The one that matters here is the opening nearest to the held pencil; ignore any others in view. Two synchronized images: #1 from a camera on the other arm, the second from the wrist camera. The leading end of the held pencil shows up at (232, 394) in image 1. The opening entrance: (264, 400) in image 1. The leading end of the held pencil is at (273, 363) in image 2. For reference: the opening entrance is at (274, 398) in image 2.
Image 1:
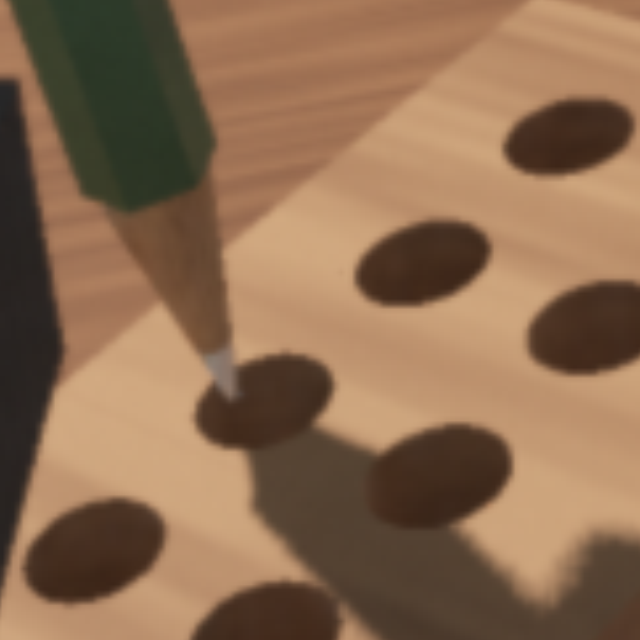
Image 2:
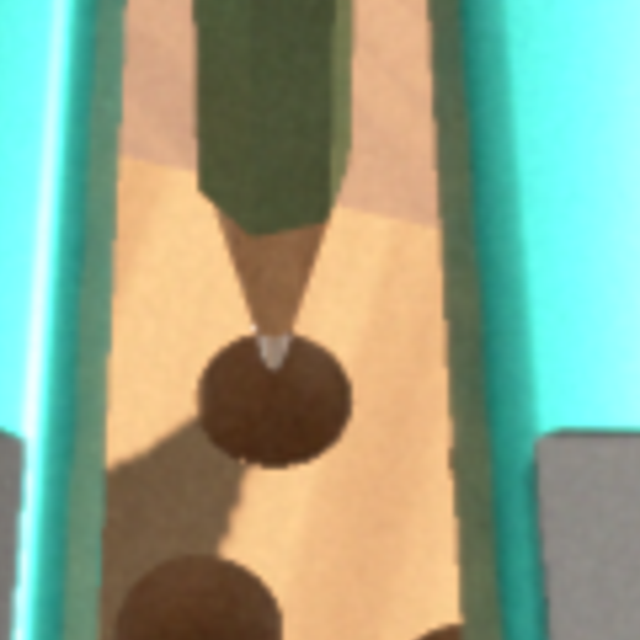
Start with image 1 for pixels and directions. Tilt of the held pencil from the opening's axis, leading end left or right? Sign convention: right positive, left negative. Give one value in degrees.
0.0
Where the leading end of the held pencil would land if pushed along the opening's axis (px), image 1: (233, 396)
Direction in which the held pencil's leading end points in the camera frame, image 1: [0.18, 0.76, 0.62]
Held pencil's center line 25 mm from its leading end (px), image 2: (274, 42)
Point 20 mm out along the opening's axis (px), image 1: (155, 100)
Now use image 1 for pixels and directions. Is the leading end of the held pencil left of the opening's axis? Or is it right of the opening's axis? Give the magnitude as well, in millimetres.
Left, 1.5 mm
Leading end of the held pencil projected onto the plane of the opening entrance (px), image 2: (273, 364)
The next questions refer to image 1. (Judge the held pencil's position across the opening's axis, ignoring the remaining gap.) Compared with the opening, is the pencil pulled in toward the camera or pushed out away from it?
Pushed out
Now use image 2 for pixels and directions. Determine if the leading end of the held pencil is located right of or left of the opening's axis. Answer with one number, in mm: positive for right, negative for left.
0.0
